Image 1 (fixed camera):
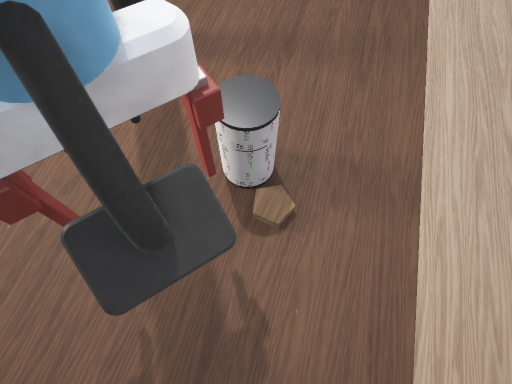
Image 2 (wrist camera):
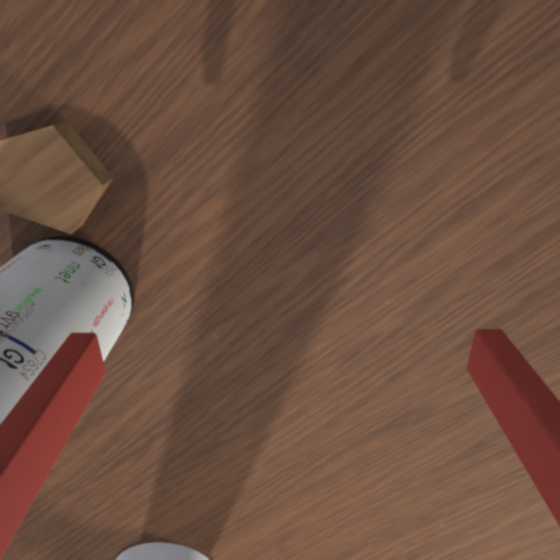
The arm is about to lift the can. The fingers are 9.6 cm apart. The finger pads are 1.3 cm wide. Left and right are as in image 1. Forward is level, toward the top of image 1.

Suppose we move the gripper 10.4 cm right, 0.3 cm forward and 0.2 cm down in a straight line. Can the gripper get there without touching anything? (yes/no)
yes
